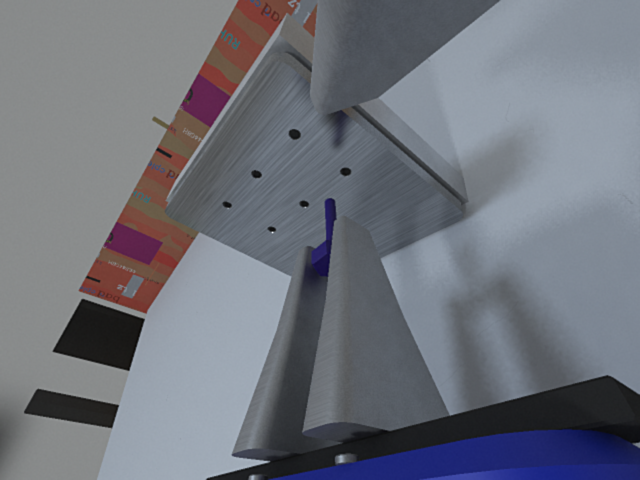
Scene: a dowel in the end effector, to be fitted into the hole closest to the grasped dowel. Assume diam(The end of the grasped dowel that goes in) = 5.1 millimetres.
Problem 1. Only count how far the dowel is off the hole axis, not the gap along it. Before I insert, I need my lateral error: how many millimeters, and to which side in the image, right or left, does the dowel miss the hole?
6.1 mm, left
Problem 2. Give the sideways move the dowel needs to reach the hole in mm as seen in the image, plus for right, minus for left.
+6.1 mm
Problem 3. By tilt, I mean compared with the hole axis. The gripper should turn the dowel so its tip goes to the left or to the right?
So the tip goes to the right.
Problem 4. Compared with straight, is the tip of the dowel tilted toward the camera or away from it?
The tip is tilted 7° away from the camera.
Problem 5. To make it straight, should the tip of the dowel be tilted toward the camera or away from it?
The tip should be tilted 7° toward the camera.
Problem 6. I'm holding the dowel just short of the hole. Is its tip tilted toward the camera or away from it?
Away from the camera.
